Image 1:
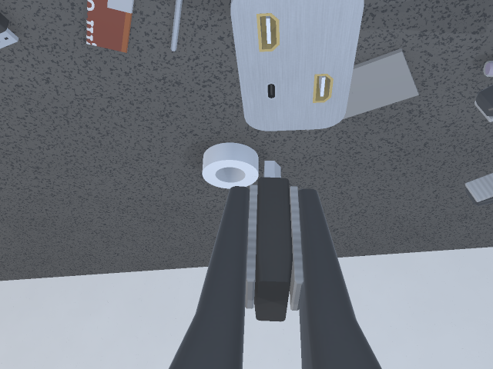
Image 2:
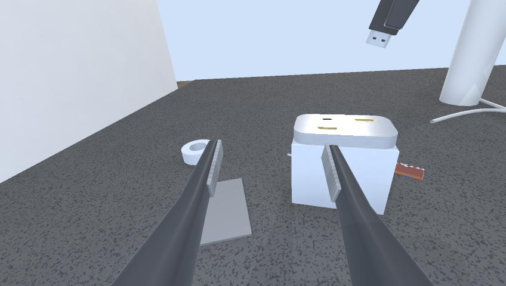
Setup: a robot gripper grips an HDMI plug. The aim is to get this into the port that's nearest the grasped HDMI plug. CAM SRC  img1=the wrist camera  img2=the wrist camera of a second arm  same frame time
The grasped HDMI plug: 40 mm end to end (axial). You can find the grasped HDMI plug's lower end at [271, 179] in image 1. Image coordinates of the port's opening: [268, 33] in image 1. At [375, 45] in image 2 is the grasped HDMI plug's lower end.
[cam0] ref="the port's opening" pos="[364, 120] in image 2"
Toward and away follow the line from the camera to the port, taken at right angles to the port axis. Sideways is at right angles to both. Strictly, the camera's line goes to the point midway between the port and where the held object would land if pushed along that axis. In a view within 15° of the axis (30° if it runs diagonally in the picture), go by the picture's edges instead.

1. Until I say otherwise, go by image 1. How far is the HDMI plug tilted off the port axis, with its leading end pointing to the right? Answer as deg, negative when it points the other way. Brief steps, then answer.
Leading end at [271, 179]
30 mm back along its center line: [272, 264]
If it were straight, that would be at [273, 282]
The difference has a component of 1.4 px to the left
At about 4.11 px/mm, that's 1.4 / 4.11 = 0.3 mm
Its tail end leans asin(0.3 / 30) = 1° that way, so its leading end points to the right
Answer: 1
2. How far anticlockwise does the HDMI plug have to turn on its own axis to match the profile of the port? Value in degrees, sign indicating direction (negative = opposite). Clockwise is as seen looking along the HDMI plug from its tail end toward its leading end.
5
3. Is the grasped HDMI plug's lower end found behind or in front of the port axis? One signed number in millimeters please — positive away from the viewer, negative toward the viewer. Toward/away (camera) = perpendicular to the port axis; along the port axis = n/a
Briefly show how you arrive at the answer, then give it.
Image 1: leading end at [271, 179], port at [268, 33]
Image 2: leading end at [375, 45], port at [364, 120]
Let g be the gap along the axis, d the offset away from image 1's camera, and s the offset to the right in image 1
s ≈ -0.2 mm
In image 1 it looks 39.4 mm out along the axis: 0.67 g + 0.74 d = 39.4
In image 2 it looks 54.5 mm out along the axis: 0.93 g - 0.06 d - 0.35 s = 54.5
Solving: g = 58.5 mm, d = 0.2 mm
Answer: 0.2
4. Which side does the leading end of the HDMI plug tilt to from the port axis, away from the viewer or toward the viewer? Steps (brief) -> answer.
If it were straight, the HDMI plug would be seen about 60° from end-on
It's seen about 42° from end-on
Its tail end leans 60 - 42 = 18° toward the viewer, so its leading end points away from the viewer
Answer: Away
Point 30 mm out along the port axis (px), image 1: [270, 100]
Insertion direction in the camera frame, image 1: [0.01, -0.87, 0.49]
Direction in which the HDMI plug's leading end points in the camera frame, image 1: [0.04, -0.68, 0.73]
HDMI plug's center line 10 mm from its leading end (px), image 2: [382, 30]
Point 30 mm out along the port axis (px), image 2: [369, 84]
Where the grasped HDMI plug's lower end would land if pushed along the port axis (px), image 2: [363, 120]
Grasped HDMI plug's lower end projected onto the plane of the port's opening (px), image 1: [268, 33]
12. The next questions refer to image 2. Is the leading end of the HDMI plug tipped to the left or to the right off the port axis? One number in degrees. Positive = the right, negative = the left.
-17
